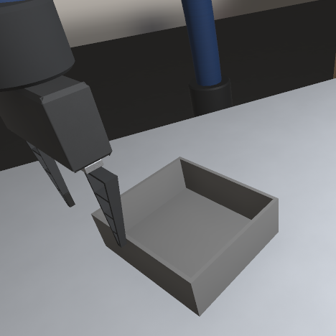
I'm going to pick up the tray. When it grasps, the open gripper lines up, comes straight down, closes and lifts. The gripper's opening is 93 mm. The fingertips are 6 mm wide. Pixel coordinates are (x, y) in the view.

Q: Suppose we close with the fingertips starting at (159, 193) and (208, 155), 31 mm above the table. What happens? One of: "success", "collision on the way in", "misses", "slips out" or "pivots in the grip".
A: success
